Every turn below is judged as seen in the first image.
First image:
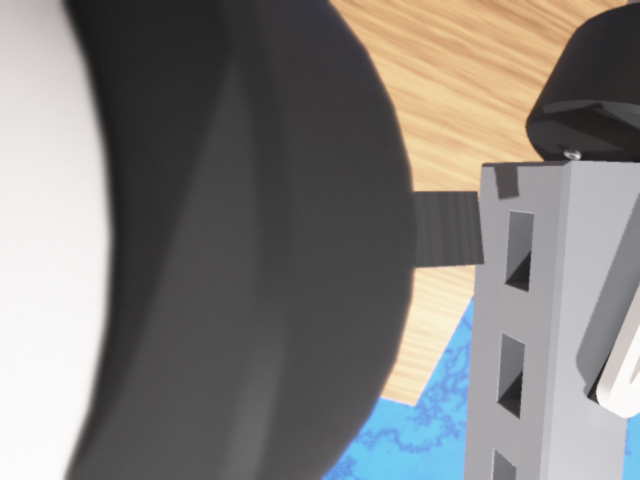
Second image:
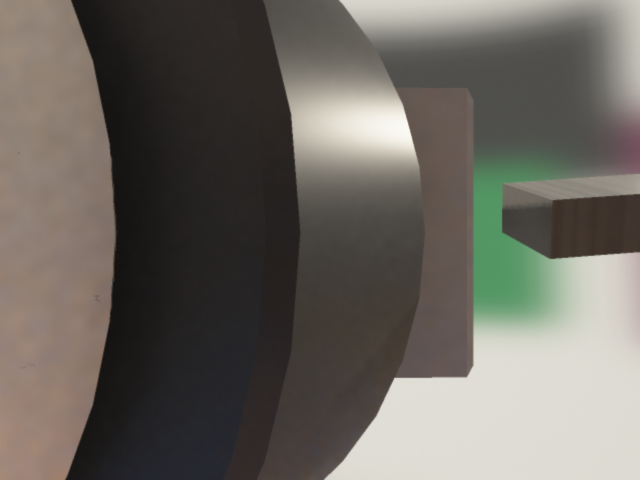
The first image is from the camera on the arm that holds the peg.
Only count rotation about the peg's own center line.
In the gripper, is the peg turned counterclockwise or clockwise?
Counterclockwise
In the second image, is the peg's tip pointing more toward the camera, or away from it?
Toward
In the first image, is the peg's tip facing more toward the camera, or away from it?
Away
